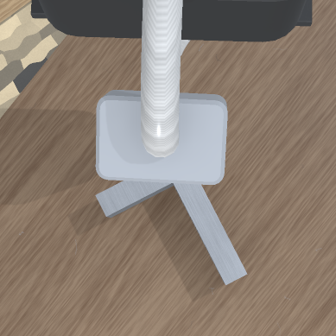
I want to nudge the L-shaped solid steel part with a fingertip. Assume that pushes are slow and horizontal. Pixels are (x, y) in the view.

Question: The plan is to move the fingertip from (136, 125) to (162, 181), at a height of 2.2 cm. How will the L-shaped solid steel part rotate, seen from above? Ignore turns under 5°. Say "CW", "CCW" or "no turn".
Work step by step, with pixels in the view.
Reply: In the view, it goes mostly down.
The center of mass is at (180, 208).
The push's line passes through the center of mass.
Pushing down, through the center of mass, slides it with almost no turn.
Answer: no turn
